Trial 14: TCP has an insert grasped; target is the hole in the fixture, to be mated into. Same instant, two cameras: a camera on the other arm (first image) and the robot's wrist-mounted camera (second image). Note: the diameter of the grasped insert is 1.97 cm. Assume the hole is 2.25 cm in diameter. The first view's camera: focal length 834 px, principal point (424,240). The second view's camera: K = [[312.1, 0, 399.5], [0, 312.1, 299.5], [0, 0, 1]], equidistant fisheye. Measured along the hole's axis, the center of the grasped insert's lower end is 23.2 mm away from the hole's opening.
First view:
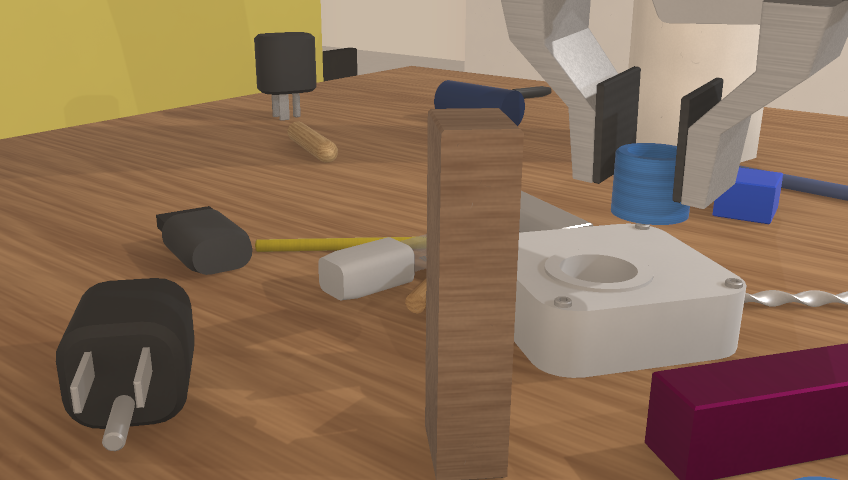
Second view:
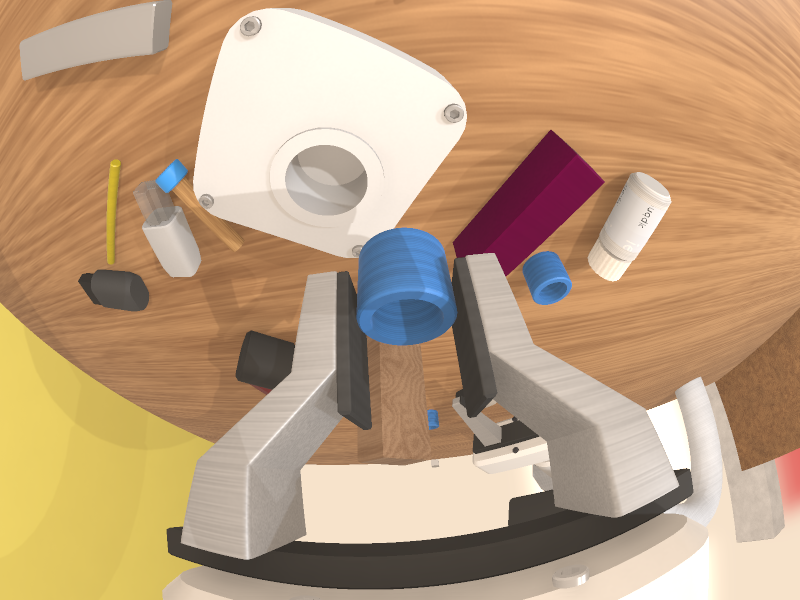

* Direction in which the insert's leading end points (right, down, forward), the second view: [-0.06, -0.79, 0.61]
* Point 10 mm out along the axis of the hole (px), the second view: (320,203)
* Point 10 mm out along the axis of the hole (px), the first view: (601,235)

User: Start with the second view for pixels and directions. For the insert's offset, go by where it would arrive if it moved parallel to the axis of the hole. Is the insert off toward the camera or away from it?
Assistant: away

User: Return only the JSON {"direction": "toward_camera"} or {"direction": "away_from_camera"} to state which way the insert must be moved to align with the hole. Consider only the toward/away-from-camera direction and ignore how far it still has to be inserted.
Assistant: {"direction": "toward_camera"}
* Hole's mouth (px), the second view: (325,182)
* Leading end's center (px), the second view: (402,261)
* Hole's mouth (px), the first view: (598,268)
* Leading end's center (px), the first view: (649,212)
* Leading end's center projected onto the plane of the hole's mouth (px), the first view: (640,294)
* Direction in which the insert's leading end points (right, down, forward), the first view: [-0.01, 0.94, 0.34]
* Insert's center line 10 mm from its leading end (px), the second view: (405,295)
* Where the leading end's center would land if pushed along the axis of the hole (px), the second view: (397,203)

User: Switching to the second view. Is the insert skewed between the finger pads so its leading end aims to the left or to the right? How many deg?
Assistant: 1.5° right

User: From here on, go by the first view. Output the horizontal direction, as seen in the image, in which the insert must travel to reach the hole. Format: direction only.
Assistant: left

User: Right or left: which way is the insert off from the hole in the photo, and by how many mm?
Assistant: Right, 12.2 mm
